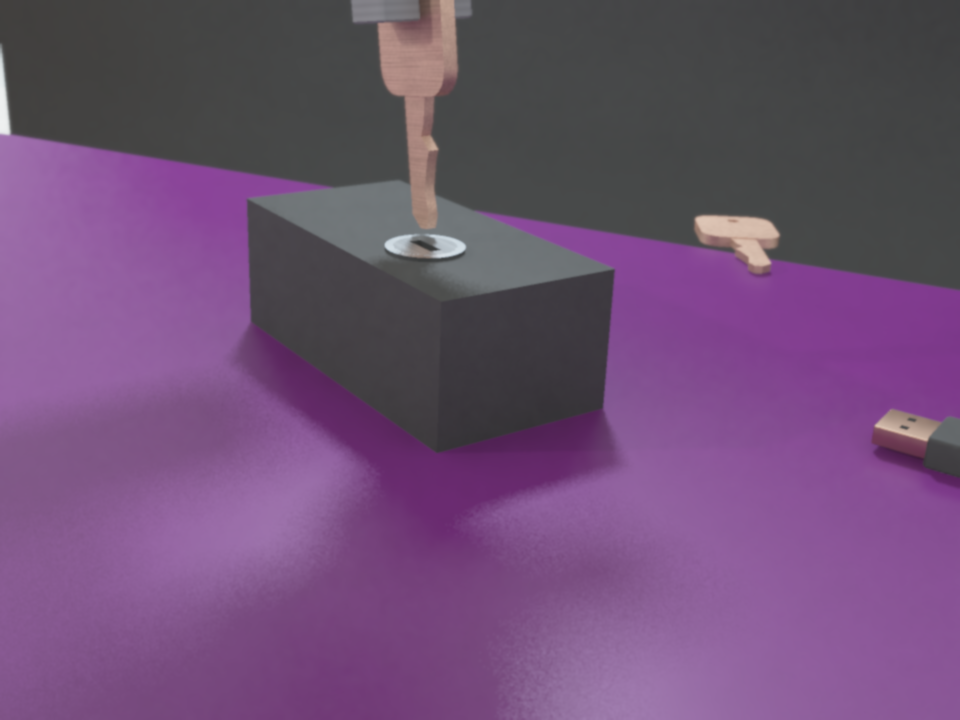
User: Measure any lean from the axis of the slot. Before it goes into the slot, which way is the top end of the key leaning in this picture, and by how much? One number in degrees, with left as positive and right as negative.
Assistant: 5°

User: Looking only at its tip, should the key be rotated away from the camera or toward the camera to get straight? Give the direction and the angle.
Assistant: Away from the camera, 6°

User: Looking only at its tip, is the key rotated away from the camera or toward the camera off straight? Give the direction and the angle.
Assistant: Toward the camera, 6°

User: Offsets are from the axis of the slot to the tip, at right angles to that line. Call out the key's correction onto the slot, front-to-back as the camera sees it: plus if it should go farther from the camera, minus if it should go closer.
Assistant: -8.2 mm

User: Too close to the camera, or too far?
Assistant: Too far.
